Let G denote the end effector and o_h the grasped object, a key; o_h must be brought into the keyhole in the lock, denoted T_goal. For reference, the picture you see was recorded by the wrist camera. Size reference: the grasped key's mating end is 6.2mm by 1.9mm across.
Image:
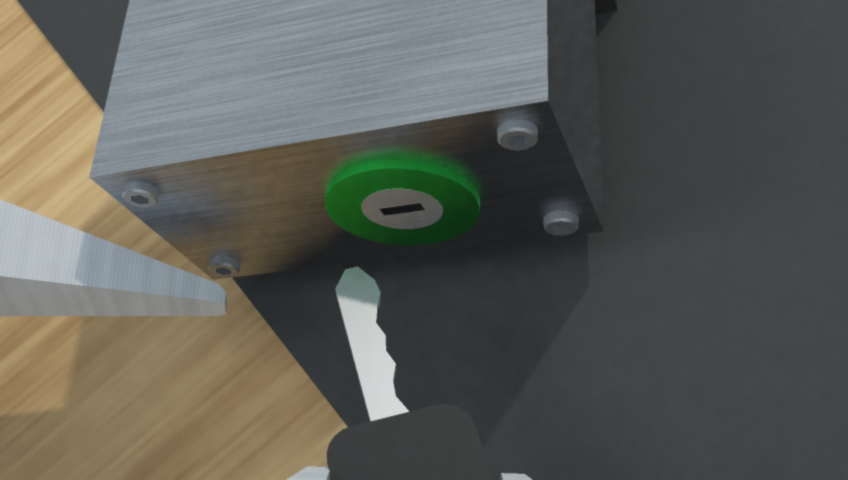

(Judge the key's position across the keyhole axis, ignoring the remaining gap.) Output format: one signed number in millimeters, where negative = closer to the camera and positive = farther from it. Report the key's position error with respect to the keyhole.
3.8
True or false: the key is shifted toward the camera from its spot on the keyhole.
False
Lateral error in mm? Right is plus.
-6.7 mm
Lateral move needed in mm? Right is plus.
6.7 mm
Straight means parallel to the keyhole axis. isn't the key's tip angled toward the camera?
no
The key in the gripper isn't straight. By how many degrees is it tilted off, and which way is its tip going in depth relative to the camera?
11°, tip away from the camera
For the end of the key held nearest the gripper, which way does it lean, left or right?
right
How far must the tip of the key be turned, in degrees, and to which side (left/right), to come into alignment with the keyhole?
17 degrees, right
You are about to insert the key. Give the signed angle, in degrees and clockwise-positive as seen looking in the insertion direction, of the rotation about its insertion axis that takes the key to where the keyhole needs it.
-20°
